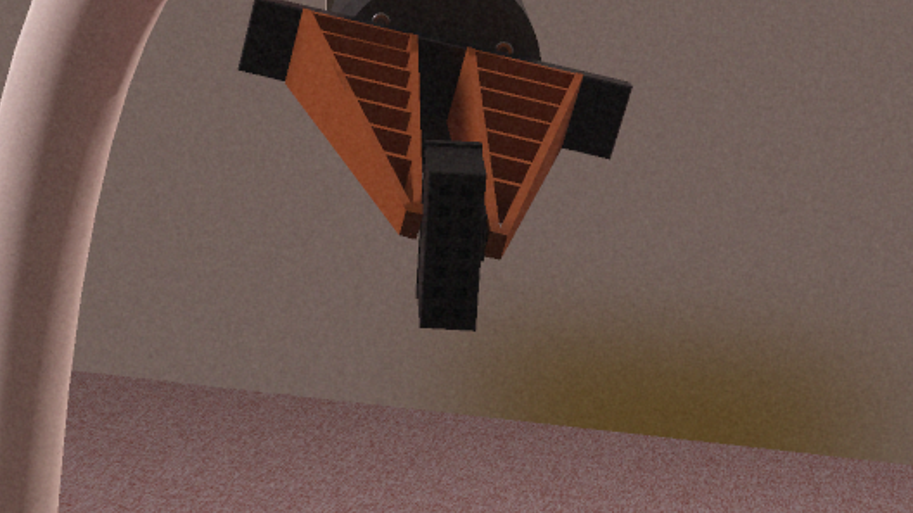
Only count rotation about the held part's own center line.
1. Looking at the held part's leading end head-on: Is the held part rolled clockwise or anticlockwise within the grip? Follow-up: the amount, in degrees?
Anticlockwise, 11°
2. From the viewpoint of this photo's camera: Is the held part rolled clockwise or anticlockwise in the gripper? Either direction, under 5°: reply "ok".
Anticlockwise
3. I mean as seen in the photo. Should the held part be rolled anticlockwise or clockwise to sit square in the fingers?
Clockwise
